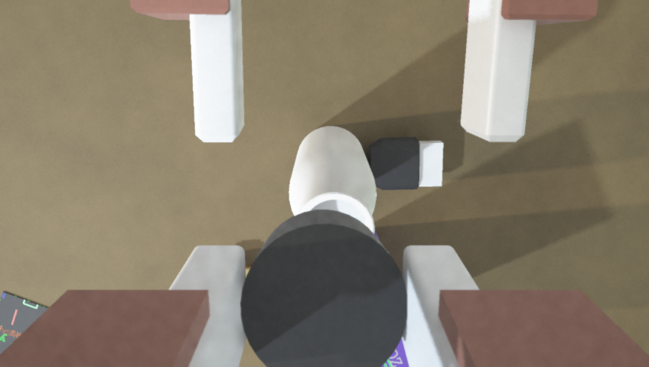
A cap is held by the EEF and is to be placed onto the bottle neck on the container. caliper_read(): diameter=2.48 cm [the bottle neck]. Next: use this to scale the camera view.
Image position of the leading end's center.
[322, 274]
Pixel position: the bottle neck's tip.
[334, 230]
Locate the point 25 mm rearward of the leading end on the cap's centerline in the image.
[324, 304]
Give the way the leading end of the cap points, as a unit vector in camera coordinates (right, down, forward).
[-0.02, -0.06, 1.00]
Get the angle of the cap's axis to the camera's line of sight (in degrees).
13 deg
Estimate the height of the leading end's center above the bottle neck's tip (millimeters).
41.5 mm
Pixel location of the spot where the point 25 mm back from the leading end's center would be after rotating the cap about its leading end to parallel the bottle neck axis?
[322, 329]
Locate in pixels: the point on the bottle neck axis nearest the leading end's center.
[338, 288]
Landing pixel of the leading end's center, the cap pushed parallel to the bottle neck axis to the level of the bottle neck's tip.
[322, 219]
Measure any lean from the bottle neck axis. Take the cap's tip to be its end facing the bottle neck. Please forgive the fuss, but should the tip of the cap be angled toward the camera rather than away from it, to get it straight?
Yes
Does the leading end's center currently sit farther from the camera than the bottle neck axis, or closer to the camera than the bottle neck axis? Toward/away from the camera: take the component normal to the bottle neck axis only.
Closer
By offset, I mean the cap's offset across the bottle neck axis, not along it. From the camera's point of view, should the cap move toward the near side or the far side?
Toward the far side.
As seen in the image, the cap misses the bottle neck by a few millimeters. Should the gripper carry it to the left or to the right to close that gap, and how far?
To the right, 3.7 mm
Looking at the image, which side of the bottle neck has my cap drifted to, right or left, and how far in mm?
Left, 3.7 mm
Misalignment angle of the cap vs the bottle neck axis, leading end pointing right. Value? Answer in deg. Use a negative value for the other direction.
-1
